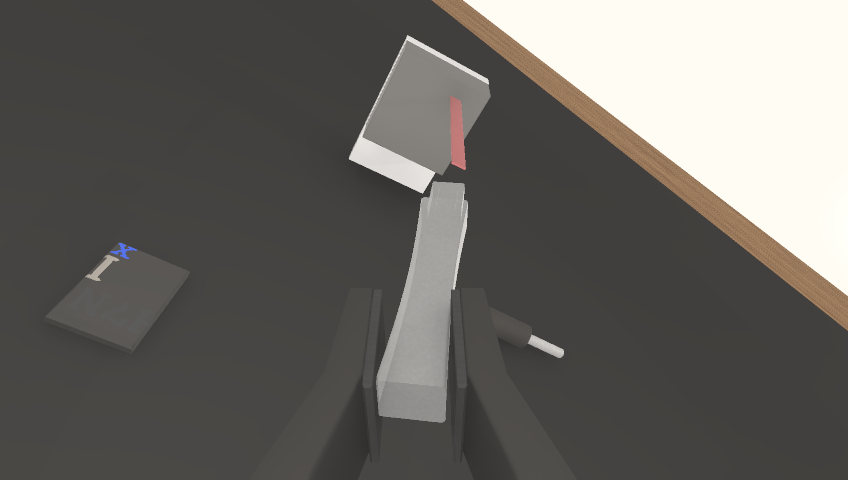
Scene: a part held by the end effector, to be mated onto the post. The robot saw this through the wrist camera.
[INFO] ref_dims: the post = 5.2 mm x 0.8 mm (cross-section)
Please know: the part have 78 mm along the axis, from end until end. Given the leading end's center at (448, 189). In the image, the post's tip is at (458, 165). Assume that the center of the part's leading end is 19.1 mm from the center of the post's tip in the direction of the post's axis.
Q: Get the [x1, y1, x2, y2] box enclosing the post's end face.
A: [451, 161, 466, 170]
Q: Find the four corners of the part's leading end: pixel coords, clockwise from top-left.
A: (433, 180), (464, 182), (464, 197), (432, 195)
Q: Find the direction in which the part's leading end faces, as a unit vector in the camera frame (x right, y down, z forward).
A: [0.13, -0.58, 0.81]
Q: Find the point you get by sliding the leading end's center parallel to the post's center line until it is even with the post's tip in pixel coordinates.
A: (448, 160)
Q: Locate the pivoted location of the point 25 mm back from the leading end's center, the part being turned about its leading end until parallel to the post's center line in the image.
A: (449, 236)
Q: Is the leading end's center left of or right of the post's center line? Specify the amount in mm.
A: 3.4 mm left
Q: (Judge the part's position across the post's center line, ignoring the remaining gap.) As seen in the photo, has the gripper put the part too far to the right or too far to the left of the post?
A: It has put it too far to the left.
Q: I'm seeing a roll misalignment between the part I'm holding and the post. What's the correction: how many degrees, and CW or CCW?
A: 27.5° CW
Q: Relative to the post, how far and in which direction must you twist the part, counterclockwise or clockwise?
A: Twist it 27.5° clockwise.
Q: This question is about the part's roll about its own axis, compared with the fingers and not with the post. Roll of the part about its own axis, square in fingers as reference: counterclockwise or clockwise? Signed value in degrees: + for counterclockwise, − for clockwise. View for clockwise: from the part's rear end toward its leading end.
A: 0.0
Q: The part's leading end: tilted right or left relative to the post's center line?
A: right
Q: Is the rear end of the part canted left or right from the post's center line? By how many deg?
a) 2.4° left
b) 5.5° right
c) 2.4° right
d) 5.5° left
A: d
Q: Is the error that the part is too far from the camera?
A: No
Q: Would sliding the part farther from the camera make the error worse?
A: No
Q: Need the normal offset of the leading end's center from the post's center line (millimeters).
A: 4.0
